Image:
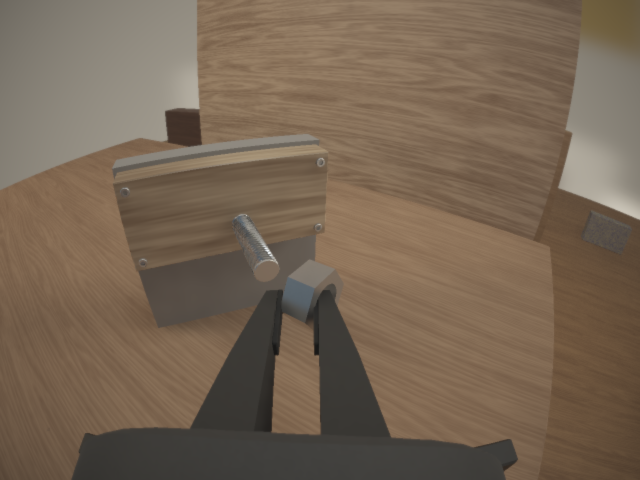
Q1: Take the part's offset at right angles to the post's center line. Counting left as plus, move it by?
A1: 7.0 mm
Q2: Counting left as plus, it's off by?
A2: -7.0 mm
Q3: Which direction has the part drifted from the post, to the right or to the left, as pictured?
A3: It has drifted to the right.
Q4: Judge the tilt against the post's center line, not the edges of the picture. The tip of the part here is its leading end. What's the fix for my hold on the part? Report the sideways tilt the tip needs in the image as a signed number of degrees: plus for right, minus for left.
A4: 29°
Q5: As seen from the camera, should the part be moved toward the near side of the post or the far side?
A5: far
